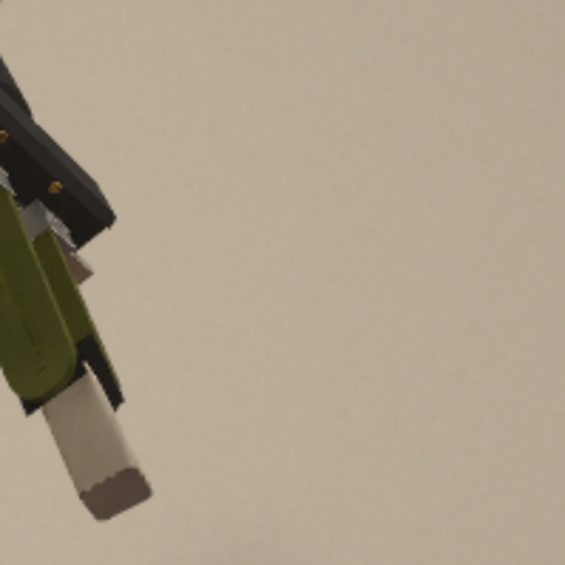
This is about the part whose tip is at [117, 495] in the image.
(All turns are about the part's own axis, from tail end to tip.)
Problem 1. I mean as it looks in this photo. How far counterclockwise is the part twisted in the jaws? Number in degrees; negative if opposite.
-13
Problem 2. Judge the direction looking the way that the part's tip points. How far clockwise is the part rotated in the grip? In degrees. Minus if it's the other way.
-13
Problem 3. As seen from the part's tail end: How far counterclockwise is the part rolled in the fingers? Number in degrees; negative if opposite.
13
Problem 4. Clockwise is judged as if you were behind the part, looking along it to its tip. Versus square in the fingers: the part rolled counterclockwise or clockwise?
counterclockwise
